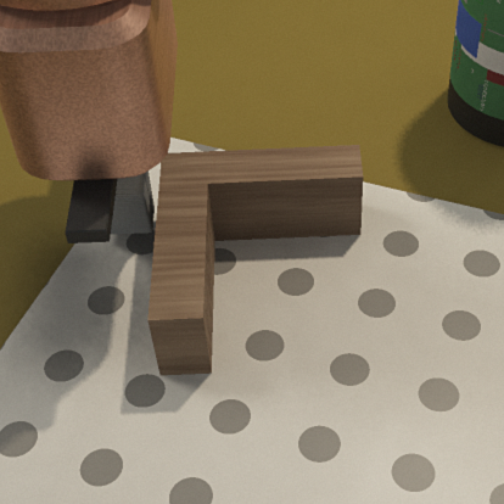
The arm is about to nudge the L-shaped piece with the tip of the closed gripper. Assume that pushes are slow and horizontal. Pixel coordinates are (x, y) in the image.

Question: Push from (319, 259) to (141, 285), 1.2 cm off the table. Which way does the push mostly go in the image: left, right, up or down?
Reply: left

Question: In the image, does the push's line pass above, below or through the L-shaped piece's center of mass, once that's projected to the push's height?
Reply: Below it

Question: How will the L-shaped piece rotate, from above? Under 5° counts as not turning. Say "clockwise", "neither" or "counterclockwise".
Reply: clockwise
